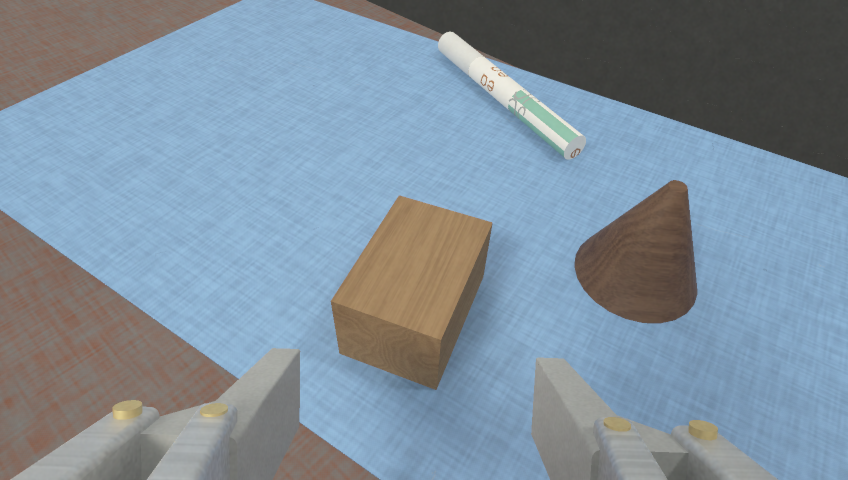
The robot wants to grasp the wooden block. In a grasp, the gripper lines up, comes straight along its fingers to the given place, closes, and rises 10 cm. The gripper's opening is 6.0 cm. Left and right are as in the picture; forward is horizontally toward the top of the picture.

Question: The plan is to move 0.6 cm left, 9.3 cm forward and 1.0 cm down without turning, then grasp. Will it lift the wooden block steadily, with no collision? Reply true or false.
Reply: false

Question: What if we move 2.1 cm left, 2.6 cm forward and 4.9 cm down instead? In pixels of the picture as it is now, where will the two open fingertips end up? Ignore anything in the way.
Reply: [272, 387] and [441, 393]

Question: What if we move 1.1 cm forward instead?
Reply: [306, 350] and [527, 358]
